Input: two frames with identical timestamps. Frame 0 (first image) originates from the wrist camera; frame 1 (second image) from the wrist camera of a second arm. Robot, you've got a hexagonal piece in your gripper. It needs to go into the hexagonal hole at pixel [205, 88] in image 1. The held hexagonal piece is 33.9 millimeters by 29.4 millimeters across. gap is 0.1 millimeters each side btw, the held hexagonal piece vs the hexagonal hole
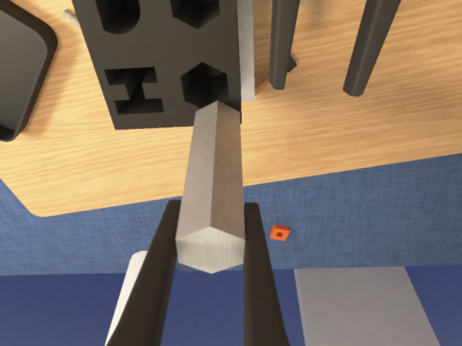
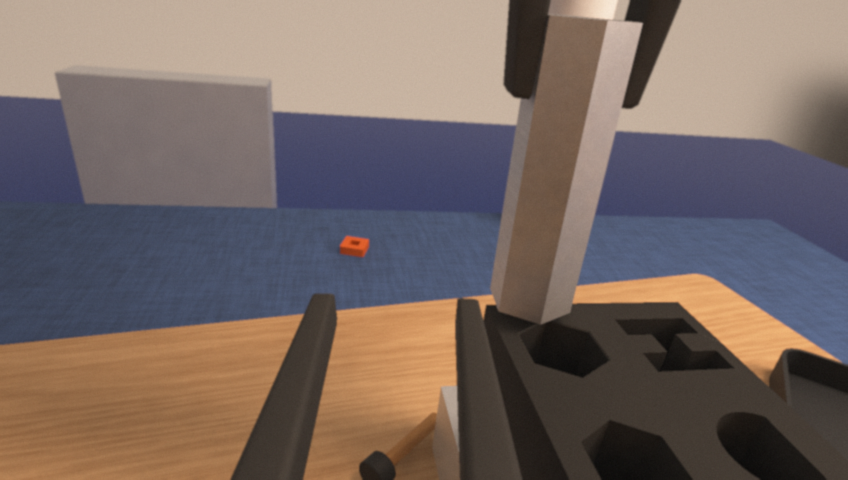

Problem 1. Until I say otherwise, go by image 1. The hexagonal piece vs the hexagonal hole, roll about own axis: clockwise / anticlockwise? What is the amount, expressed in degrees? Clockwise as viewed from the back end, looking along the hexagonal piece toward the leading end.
clockwise, 5°
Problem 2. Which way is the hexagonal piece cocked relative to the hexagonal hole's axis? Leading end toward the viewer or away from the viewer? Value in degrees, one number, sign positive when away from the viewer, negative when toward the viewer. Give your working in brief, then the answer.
Leading end at (217, 122)
50 mm back along its center line: (215, 169)
If it were straight, that would be at (214, 168)
The difference has a component of 0.7 px away from the viewer
At about 1.36 px/mm, that's 0.7 / 1.36 = 0.5 mm
Its back end leans asin(0.5 / 50) = 1° that way, so its leading end points toward the viewer
So: -1
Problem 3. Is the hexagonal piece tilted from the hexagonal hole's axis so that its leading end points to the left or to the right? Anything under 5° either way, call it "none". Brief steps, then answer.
Leading end at (217, 122)
50 mm back along its center line: (215, 169)
If it were straight, that would be at (214, 168)
The difference has a component of 1.4 px to the right
At about 1.76 px/mm, that's 1.4 / 1.76 = 0.8 mm
Its back end leans asin(0.8 / 50) = 1° that way, so its leading end points to the left
So: none
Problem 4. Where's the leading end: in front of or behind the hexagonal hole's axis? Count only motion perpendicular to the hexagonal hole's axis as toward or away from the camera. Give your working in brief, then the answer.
Image 1: leading end at (217, 122), hexagonal hole at (205, 88)
Image 2: leading end at (528, 300), hexagonal hole at (563, 346)
Let g be the gap along the axis, d the offset away from image 1's camera, and s the offset to the right in image 1
s ≈ 11.2 mm
In image 1 it looks 21.1 mm out along the axis: 0.44 g + 0.9 d - 0.05 s = 21.1
In image 2 it looks 13.8 mm out along the axis: 0.82 g + 0.54 d - 0.2 s = 13.8
Solving: g = 5.5 mm, d = 21.4 mm
So: behind
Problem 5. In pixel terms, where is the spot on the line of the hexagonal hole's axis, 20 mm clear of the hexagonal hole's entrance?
(202, 102)
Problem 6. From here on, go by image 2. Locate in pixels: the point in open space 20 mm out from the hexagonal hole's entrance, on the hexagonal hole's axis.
(575, 302)
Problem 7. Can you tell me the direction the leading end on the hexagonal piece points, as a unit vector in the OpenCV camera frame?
[-0.08, 0.89, 0.45]
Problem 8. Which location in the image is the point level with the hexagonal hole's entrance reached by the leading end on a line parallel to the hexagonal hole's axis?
(526, 311)
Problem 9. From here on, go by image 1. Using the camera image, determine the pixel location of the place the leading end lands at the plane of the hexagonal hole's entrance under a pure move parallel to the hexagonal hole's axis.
(218, 118)
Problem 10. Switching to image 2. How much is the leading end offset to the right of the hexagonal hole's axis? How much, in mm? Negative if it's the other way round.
-17.0
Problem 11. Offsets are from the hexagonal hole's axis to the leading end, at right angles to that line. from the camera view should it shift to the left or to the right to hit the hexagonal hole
to the right
